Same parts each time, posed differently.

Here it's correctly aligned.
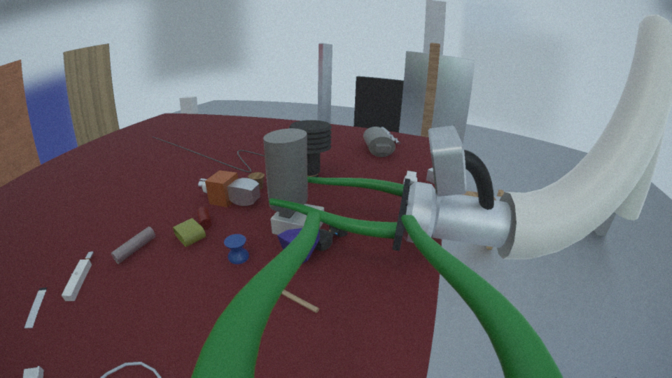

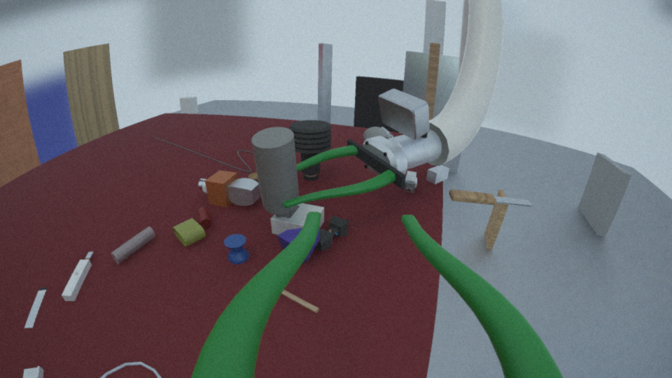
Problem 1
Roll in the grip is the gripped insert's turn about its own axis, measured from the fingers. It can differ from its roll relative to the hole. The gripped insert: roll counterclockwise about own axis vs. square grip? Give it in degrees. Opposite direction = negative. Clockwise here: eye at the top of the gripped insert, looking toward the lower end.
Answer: -22.9
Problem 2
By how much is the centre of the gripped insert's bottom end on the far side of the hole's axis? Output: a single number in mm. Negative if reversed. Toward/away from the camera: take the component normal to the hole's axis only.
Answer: -1.2
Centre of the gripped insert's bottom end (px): (282, 209)

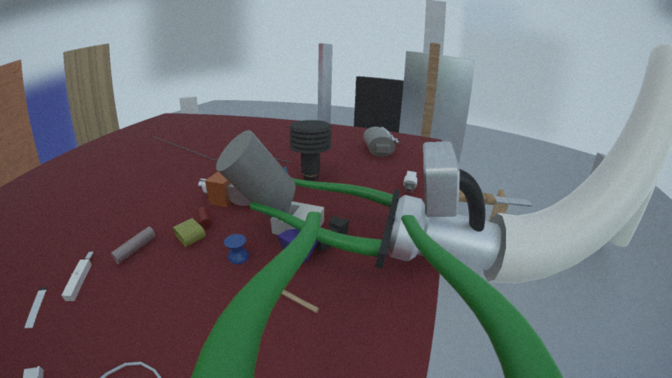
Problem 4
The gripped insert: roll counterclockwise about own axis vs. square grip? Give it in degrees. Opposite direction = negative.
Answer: -5.5
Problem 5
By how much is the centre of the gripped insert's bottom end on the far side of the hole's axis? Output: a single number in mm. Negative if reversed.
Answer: -4.5
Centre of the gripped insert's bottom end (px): (286, 204)

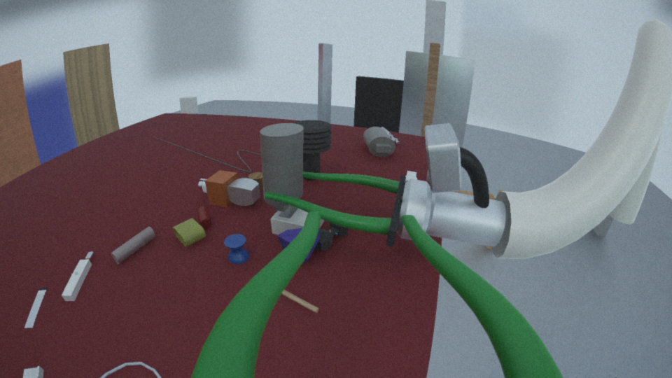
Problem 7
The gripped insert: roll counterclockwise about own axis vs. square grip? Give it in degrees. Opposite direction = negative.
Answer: 0.0
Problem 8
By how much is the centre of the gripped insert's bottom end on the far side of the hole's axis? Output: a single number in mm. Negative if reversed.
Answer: 3.1
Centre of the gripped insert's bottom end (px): (284, 205)

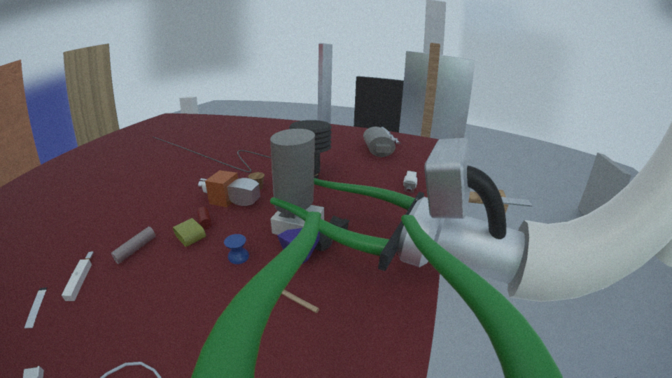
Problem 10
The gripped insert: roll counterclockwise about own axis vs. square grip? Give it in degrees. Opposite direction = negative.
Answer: 10.8
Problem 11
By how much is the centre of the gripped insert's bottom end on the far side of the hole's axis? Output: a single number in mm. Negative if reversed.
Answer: -2.7
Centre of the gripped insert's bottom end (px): (294, 211)

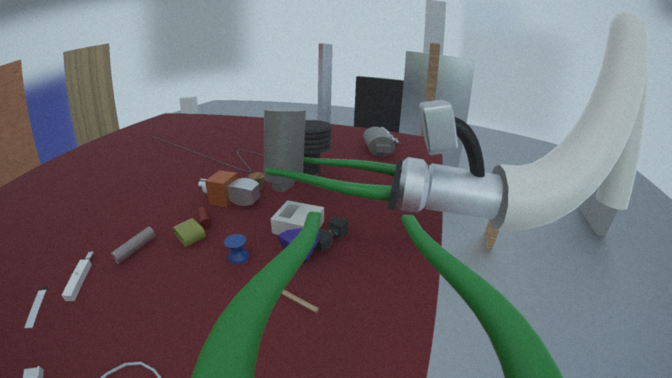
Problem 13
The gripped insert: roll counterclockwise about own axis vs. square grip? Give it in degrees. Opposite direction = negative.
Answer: -6.9
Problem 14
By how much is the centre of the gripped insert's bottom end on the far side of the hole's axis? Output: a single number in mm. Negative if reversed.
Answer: 13.4
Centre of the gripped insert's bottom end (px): (283, 187)

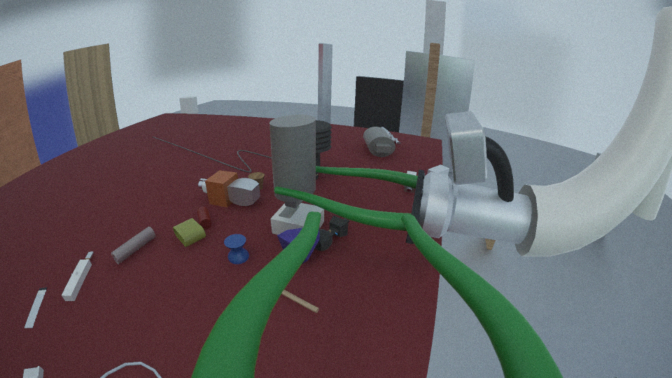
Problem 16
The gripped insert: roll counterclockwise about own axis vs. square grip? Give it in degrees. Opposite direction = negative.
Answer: 0.0
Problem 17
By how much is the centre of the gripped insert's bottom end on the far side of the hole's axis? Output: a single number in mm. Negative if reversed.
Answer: -9.6
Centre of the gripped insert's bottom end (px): (295, 201)

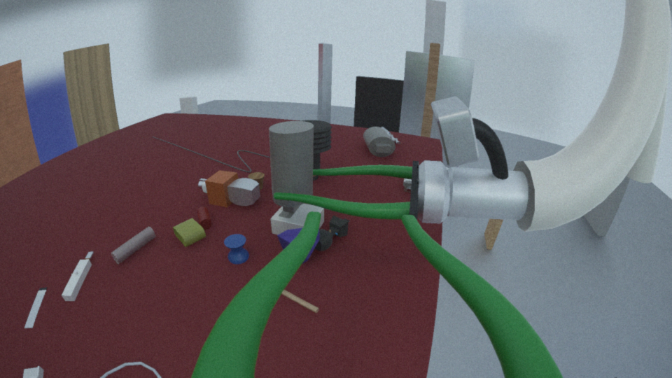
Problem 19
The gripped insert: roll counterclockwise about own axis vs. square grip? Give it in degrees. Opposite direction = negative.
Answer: 0.0
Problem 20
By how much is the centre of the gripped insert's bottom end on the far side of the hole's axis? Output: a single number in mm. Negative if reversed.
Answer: -8.1
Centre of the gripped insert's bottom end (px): (293, 206)
